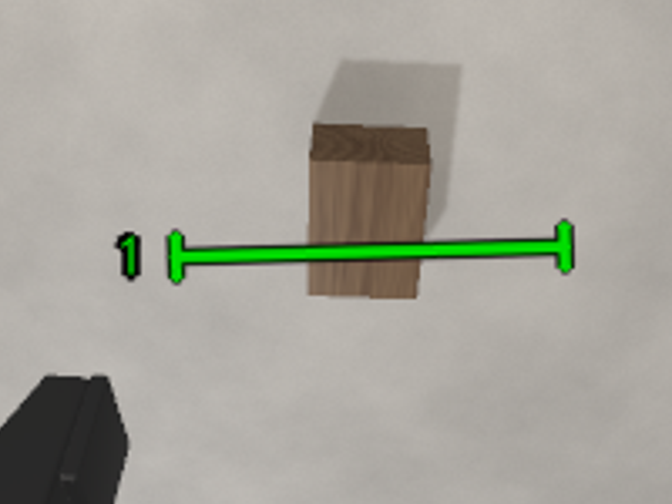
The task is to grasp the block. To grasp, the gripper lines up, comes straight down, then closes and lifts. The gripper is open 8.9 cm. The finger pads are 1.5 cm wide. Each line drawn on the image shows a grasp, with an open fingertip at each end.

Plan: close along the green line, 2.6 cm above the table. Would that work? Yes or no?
No
